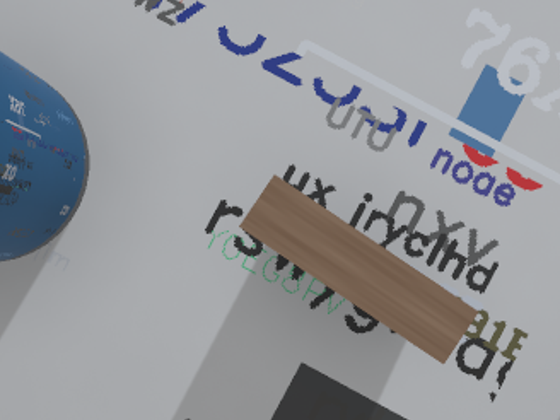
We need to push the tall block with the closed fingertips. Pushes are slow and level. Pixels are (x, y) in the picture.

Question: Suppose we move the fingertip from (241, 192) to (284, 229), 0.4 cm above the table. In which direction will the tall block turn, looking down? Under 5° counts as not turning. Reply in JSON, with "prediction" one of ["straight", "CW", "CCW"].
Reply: {"prediction": "straight"}
